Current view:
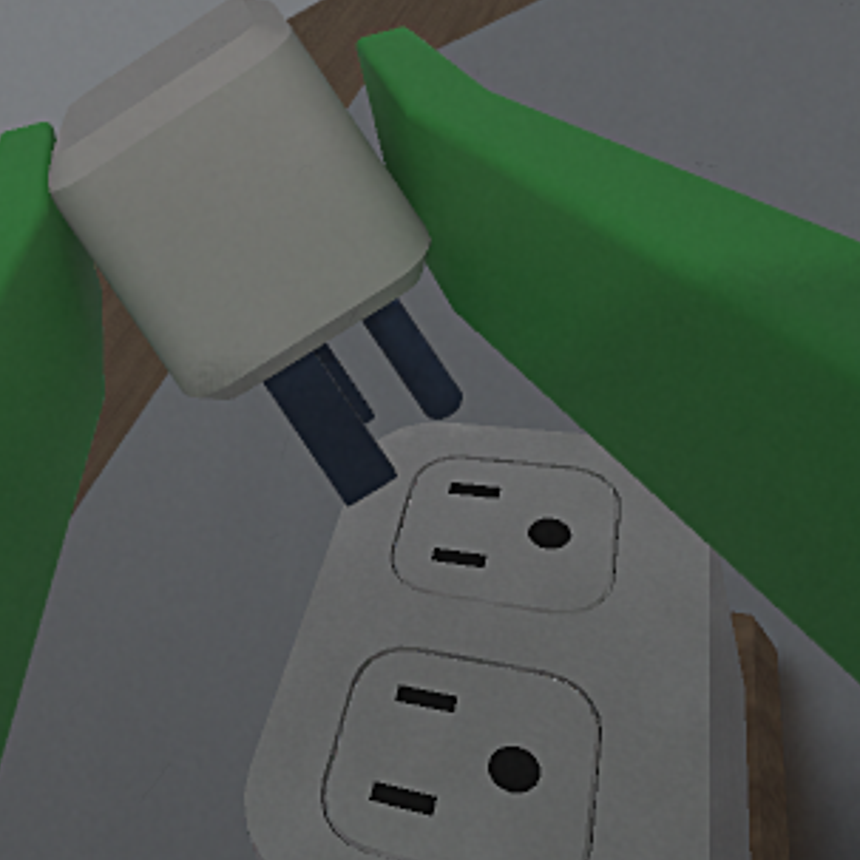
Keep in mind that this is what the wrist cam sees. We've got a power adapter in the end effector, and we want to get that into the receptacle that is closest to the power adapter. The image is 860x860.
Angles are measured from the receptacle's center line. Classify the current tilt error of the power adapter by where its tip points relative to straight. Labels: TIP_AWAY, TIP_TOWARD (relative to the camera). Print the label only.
TIP_TOWARD
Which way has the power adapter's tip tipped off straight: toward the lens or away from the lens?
Toward the lens, by 7.6°.
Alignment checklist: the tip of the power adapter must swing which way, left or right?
left
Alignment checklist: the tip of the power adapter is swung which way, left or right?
right
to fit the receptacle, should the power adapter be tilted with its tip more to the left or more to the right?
left
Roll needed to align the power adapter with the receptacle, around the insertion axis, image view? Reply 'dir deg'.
cw 28.0
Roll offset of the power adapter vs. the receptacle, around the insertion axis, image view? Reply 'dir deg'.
ccw 28.0
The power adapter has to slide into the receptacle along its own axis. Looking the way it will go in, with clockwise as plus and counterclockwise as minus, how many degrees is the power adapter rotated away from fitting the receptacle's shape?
-28.0°
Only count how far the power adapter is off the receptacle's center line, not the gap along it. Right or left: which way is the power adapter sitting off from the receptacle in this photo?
right
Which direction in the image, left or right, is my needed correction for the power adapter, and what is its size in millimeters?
Left, 2 mm
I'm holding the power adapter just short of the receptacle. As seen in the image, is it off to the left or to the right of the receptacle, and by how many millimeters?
To the right, 2 mm
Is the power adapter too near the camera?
No
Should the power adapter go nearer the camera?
Yes
